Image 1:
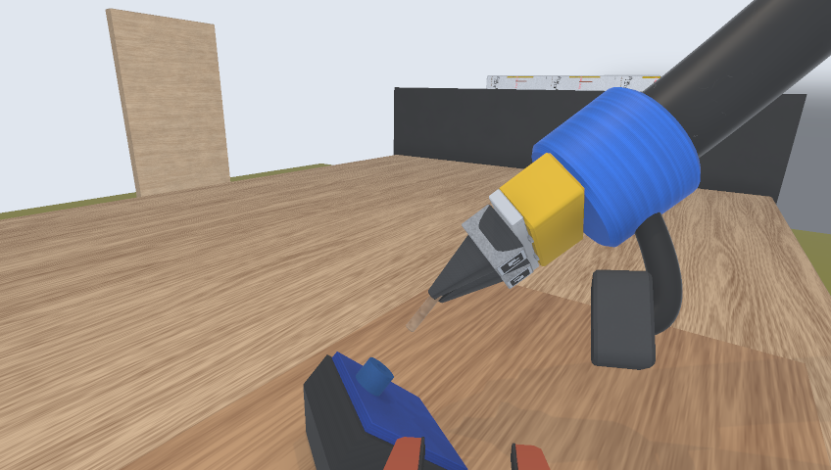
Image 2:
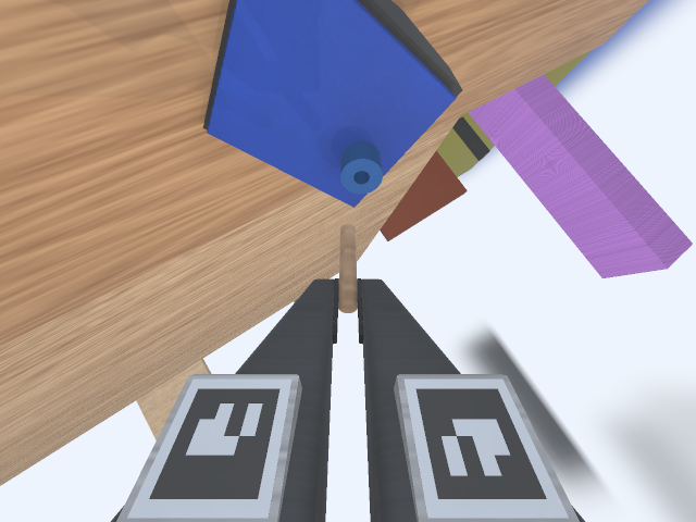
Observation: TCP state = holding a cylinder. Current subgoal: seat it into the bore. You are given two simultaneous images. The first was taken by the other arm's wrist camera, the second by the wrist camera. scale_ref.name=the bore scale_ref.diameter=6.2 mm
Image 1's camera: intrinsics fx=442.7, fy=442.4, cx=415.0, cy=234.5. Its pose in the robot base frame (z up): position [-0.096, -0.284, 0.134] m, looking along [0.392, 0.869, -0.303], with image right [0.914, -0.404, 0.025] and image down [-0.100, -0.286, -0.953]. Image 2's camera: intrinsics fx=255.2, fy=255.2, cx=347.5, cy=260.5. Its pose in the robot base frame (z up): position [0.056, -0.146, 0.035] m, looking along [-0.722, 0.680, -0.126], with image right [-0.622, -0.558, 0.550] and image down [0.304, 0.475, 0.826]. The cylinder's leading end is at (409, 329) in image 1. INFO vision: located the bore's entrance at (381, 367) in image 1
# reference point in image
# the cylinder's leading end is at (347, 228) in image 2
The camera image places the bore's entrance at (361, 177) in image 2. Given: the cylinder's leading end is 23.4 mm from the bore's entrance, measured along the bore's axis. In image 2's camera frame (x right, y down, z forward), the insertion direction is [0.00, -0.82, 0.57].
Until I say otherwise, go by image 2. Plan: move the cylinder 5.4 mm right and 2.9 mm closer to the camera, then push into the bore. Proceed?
Yes. It's already straight, so go ahead.
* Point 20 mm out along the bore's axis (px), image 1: (405, 337)
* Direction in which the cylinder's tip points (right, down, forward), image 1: [-0.62, 0.78, -0.03]
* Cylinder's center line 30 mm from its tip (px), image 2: (347, 308)
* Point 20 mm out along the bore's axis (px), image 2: (363, 214)
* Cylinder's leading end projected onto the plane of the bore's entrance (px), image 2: (347, 184)
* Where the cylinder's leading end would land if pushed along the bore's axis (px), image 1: (381, 363)
